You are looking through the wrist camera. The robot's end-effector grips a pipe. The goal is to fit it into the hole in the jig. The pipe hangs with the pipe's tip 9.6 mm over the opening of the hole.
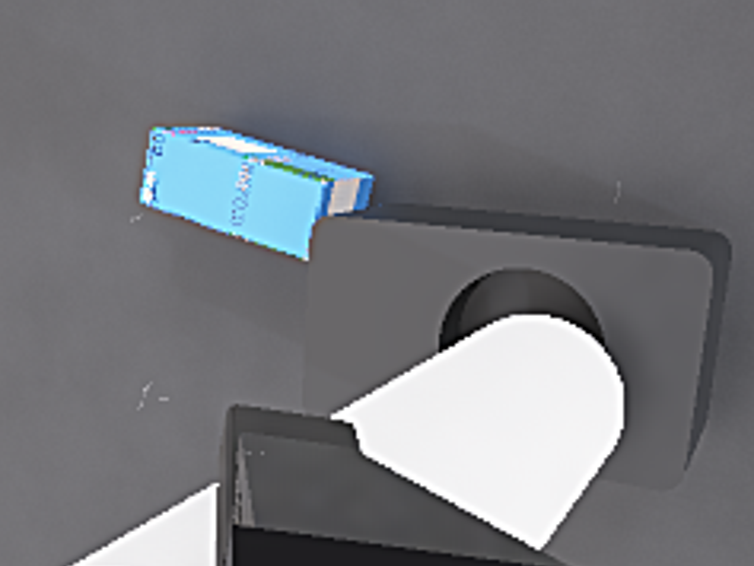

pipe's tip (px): (533, 401)
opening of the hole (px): (519, 351)
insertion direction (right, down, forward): [0.46, -0.20, 0.86]
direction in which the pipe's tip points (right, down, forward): [0.47, -0.20, 0.86]
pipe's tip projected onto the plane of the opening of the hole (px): (545, 390)
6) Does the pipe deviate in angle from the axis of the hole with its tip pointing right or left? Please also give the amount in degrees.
1 degree right
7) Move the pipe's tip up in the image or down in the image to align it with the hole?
up
